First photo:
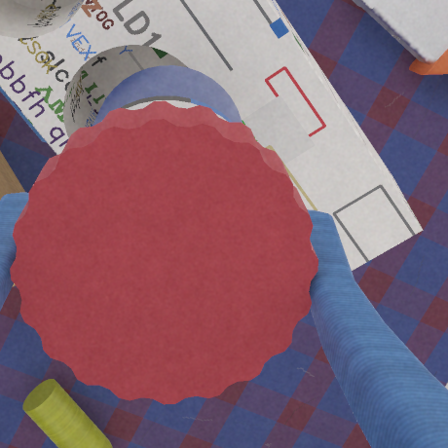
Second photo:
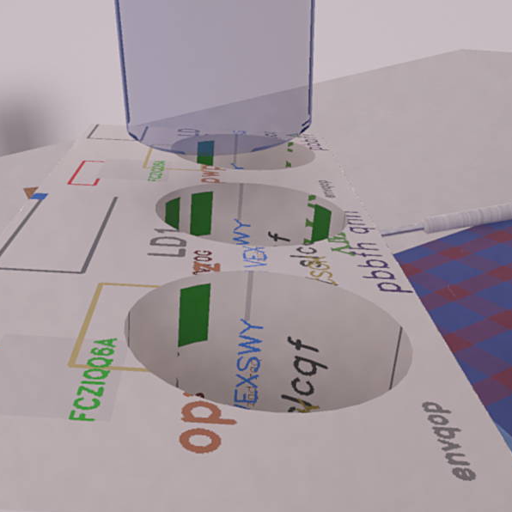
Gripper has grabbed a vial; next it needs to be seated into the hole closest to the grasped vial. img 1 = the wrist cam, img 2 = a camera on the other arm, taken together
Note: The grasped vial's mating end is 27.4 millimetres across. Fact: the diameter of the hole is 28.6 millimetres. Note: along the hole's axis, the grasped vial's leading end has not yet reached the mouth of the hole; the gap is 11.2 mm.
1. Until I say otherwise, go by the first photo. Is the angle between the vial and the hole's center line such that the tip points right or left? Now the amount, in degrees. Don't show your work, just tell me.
0°

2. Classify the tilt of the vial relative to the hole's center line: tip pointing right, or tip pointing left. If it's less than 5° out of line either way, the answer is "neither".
neither

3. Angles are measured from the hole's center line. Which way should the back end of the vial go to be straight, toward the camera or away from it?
Away from the camera, by 7°.
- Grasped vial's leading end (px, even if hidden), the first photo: [168, 138]
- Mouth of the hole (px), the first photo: [135, 116]
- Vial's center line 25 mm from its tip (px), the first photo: [167, 178]
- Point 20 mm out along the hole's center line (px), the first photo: [126, 154]
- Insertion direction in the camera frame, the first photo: [0.03, -0.39, 0.92]
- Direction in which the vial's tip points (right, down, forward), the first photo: [0.01, -0.28, 0.96]
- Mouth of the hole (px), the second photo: [250, 210]
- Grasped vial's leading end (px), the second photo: [218, 128]
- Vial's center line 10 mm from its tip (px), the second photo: [216, 60]
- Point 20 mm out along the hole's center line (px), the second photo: [261, 73]
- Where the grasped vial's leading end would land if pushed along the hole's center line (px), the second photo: [214, 199]
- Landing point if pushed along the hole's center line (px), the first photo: [170, 118]

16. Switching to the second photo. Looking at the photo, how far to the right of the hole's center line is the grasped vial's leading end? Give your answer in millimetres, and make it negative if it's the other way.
-5.6

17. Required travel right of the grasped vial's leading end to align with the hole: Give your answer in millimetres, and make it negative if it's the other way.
5.6
